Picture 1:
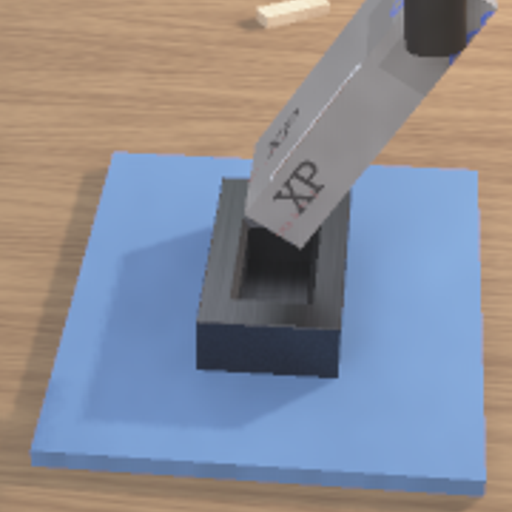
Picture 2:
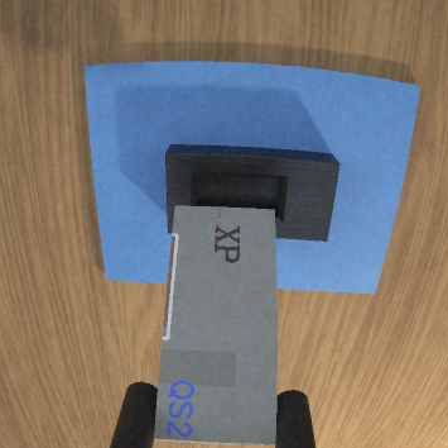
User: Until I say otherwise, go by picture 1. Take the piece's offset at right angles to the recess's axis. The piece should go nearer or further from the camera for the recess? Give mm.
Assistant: Further, 6.0 mm.

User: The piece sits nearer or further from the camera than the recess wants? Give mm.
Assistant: Nearer, 6.0 mm.

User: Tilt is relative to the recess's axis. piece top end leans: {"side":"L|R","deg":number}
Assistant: {"side":"R","deg":32}

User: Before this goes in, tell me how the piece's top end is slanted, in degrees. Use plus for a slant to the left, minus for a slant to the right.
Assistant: -32°
